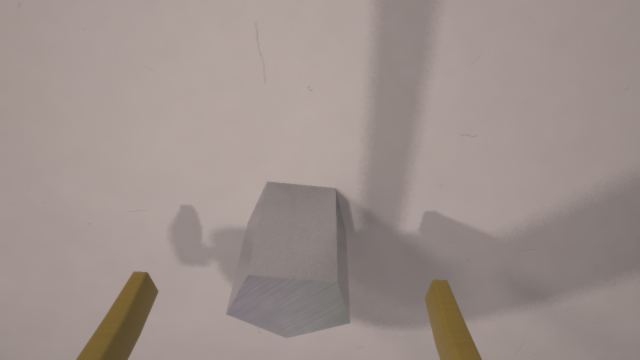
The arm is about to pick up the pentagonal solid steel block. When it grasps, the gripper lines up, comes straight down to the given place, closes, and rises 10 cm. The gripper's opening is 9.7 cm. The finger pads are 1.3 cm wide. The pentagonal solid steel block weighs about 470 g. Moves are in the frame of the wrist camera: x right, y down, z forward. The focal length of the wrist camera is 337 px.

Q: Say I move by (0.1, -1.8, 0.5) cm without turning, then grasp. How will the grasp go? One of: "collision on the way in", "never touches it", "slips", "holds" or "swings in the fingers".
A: holds

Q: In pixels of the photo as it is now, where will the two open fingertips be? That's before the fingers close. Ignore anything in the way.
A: (164, 229) and (427, 236)

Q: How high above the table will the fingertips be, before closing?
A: 2.3 cm
